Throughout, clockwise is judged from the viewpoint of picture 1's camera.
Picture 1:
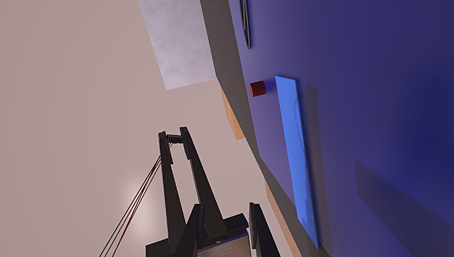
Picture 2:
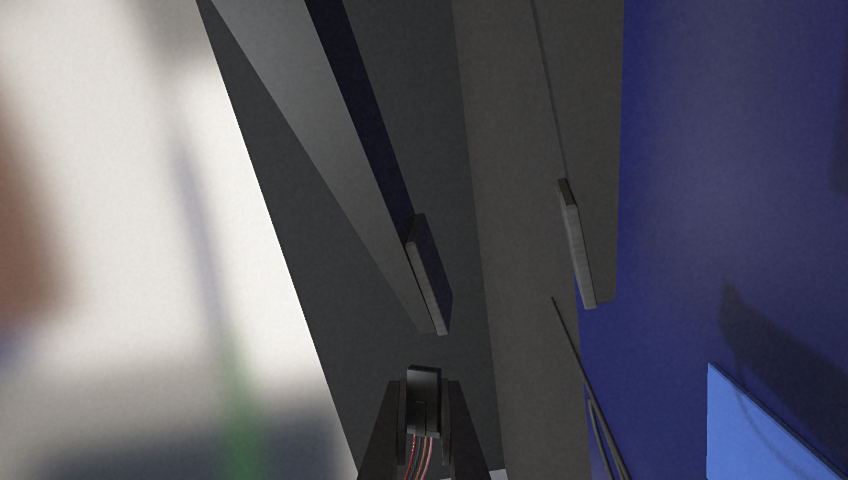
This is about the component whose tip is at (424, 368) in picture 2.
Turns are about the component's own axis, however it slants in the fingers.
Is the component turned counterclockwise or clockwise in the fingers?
clockwise
